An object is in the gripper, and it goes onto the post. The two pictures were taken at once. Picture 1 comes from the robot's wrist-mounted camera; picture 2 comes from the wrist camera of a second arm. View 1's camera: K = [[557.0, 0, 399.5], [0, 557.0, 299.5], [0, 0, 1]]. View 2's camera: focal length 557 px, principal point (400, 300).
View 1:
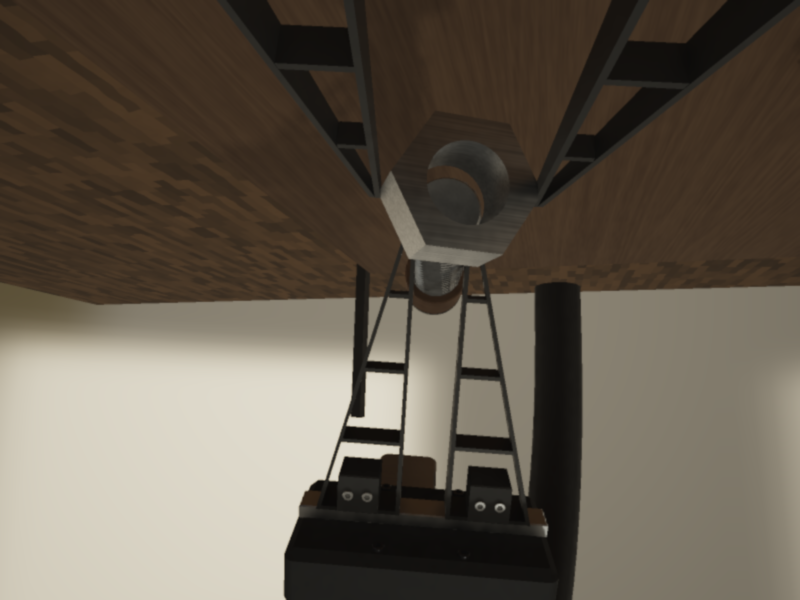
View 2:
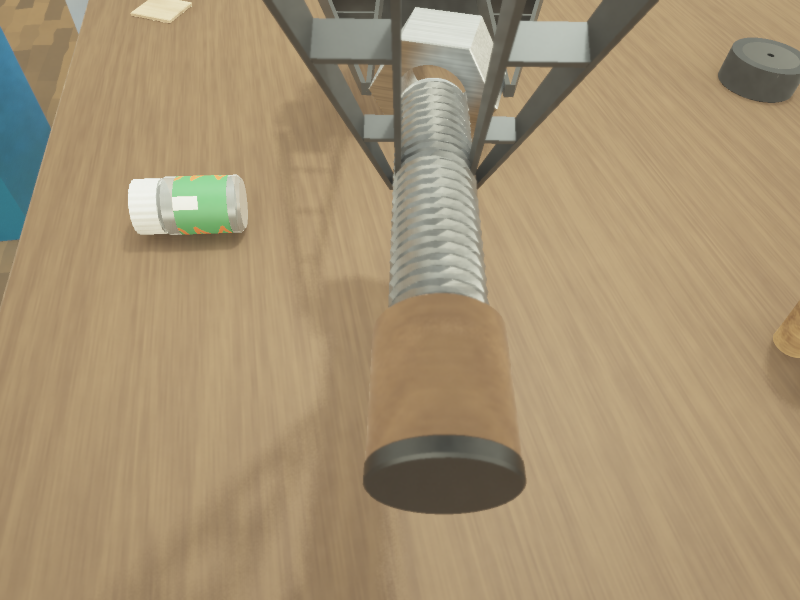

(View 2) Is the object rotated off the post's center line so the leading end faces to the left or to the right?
left
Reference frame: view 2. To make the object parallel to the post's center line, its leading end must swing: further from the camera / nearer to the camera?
nearer
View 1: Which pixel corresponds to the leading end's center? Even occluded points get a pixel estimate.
(447, 203)
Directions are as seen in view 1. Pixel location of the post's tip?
(446, 210)
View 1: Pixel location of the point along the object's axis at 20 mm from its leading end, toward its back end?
(468, 182)
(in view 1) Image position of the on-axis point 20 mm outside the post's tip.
(450, 186)
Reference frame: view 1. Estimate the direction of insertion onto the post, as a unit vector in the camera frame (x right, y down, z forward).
[0.03, 0.18, 0.98]
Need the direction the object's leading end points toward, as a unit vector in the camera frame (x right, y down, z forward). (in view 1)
[-0.21, 0.11, 0.97]
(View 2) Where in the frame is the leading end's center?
(431, 99)
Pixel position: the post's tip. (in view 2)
(431, 109)
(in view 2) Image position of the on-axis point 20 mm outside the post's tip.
(430, 77)
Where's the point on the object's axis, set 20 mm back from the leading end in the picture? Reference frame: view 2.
(444, 66)
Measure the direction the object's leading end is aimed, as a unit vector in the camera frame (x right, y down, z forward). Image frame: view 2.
[-0.26, 0.78, -0.57]
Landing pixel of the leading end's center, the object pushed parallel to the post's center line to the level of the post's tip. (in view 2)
(431, 109)
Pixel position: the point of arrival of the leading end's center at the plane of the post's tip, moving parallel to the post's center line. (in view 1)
(446, 209)
